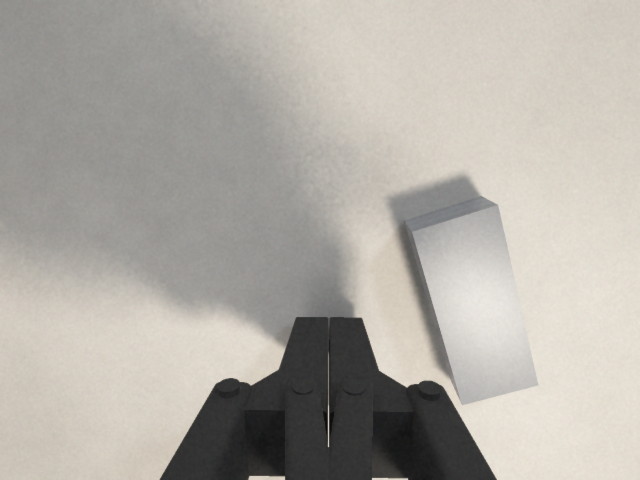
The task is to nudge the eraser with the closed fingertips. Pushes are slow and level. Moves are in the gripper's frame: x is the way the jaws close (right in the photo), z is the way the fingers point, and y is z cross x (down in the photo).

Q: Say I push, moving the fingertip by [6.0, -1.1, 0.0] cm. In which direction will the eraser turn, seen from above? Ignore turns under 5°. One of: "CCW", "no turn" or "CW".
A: CCW

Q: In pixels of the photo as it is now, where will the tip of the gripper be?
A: [541, 309]

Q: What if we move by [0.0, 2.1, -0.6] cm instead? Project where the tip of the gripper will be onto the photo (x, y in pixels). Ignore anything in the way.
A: [327, 417]

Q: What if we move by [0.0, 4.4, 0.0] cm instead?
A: [328, 464]
